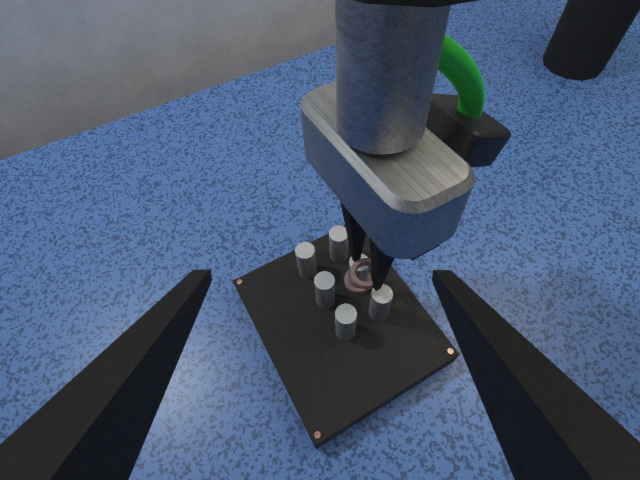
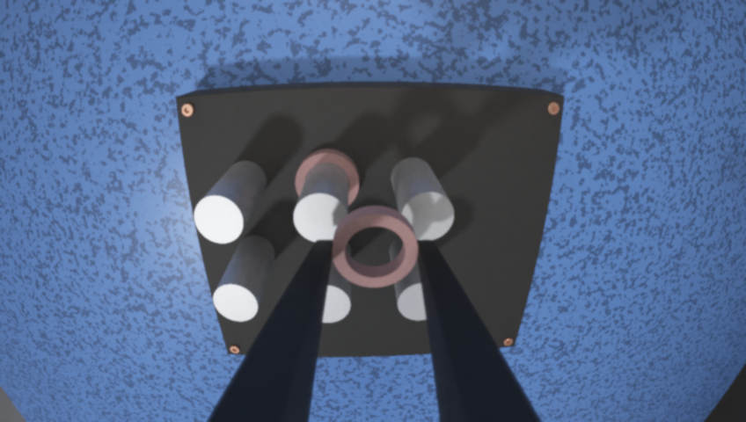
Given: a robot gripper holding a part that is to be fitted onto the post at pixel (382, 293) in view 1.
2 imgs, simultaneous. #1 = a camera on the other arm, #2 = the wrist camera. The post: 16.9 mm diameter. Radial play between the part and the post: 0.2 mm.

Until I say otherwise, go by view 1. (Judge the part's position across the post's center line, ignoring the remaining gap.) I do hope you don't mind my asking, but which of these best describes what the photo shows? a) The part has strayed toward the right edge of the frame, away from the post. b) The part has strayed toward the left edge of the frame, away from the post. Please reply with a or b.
b
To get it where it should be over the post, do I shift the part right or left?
right
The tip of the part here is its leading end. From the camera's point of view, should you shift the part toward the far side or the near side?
The near side
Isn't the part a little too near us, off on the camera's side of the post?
No
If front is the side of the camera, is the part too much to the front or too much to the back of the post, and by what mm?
Too much to the back, 9.8 mm.
